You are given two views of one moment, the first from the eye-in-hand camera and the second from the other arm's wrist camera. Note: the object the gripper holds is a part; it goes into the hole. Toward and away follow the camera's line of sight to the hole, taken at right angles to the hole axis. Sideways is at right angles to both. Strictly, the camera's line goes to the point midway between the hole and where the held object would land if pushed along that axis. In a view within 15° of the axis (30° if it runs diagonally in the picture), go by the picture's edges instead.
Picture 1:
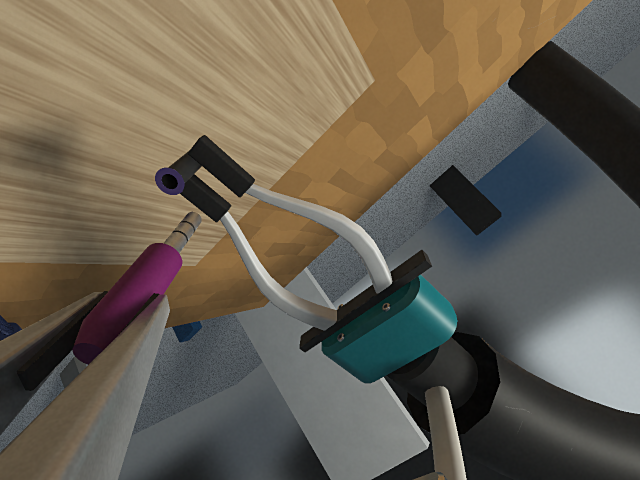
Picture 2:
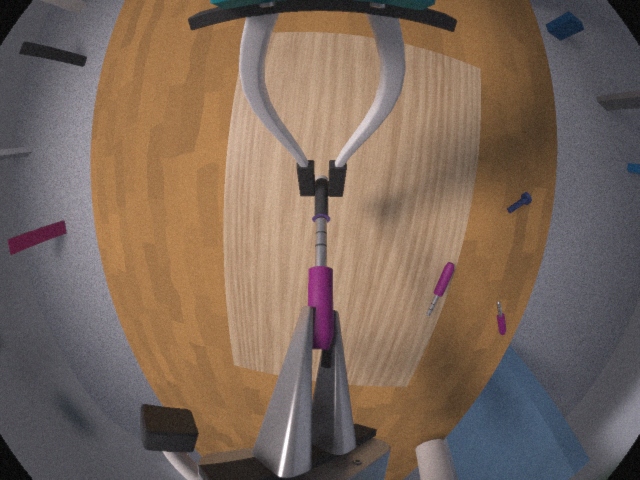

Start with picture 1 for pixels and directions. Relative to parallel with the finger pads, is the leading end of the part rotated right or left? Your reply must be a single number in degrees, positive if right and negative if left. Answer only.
0
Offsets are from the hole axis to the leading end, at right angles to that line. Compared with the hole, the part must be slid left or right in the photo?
Left
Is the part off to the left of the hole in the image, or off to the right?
It's off to the right.
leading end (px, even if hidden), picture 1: (194, 217)
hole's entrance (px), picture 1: (169, 181)
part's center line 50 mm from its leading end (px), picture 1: (133, 298)
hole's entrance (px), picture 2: (321, 219)
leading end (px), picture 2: (321, 219)
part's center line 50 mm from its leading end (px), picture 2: (320, 308)
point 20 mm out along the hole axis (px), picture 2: (321, 247)
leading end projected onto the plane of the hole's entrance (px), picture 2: (321, 204)
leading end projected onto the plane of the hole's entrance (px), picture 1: (202, 207)
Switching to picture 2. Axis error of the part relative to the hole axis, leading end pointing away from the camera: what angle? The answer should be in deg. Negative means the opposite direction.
0
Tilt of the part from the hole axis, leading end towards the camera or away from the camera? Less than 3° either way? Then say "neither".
neither
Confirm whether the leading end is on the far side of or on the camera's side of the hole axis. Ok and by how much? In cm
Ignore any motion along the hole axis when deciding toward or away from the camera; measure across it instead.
camera's side, 1.7 cm
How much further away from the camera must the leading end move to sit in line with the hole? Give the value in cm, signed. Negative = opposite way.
+1.7
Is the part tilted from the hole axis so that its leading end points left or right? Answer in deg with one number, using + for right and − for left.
0
